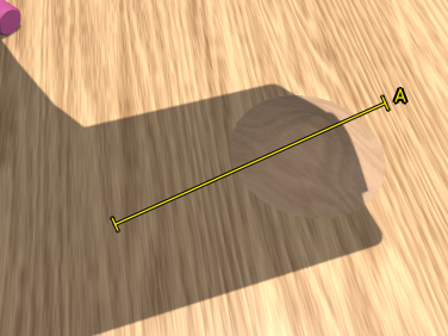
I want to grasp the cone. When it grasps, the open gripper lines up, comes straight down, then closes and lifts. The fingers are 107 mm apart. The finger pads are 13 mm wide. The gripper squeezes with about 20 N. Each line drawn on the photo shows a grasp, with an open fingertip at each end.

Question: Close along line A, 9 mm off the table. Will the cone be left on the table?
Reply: Yes.
